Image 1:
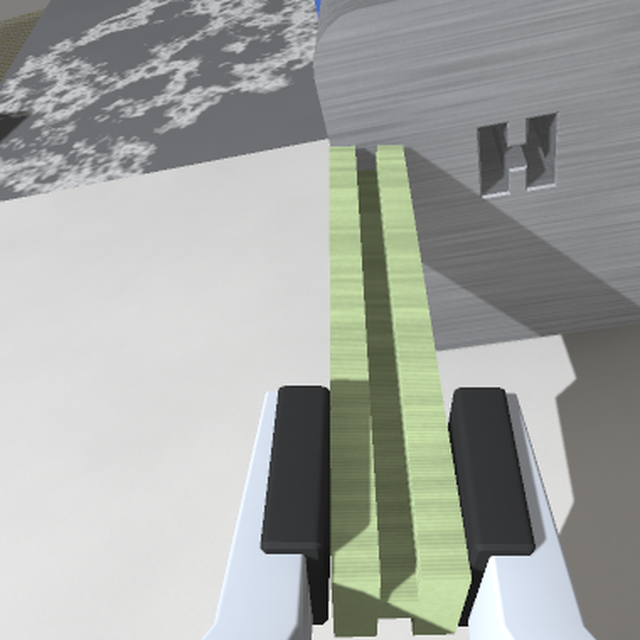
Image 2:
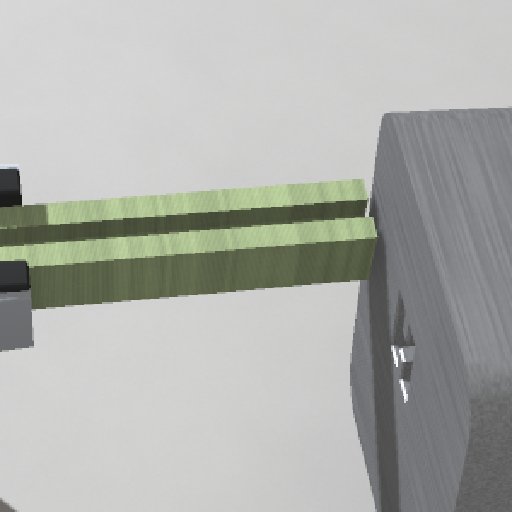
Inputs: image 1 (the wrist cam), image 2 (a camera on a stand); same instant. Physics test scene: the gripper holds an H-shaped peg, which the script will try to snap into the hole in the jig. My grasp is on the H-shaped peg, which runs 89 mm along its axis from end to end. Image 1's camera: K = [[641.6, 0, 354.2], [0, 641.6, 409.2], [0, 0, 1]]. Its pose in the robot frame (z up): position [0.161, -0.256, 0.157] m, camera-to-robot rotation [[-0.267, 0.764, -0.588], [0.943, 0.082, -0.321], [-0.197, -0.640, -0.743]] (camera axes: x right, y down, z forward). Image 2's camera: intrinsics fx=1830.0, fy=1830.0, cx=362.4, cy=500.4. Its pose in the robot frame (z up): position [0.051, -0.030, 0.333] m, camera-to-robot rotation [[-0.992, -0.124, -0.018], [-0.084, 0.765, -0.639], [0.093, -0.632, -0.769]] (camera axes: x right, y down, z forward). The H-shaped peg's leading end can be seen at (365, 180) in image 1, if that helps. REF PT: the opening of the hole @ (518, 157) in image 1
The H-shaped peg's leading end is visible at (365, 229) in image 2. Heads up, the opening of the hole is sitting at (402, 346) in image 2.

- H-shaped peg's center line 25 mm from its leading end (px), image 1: (371, 255)
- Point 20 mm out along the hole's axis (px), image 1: (536, 215)
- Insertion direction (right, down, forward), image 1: [0.01, -0.76, 0.65]
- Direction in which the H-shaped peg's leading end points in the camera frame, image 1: [-0.03, -0.76, 0.65]
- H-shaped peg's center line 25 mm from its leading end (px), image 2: (239, 240)
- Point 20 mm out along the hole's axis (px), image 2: (297, 353)
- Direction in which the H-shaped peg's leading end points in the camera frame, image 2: [0.97, -0.11, 0.21]
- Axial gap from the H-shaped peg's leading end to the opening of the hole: 1.7 mm
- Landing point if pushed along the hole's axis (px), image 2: (374, 229)
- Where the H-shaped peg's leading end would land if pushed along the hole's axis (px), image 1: (365, 175)
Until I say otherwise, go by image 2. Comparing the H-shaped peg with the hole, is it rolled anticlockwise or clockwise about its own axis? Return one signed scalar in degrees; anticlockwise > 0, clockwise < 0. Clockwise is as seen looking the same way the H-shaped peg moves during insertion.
-11
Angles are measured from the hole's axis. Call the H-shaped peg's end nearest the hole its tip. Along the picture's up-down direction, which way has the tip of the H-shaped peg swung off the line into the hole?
Upward
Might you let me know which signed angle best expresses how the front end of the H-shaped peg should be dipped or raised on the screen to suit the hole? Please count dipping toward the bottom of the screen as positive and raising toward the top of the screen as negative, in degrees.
+2°
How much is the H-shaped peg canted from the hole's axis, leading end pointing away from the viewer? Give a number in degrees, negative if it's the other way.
1
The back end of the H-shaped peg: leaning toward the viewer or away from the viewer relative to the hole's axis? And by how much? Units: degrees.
1° toward
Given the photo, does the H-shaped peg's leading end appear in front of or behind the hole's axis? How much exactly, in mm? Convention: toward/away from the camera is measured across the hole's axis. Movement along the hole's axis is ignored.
19.8 mm behind
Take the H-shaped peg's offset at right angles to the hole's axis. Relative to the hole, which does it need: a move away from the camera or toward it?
toward
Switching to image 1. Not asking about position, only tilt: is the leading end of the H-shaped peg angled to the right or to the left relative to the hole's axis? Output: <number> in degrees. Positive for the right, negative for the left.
-2
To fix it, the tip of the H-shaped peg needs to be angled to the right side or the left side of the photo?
It needs to be angled to the right side.
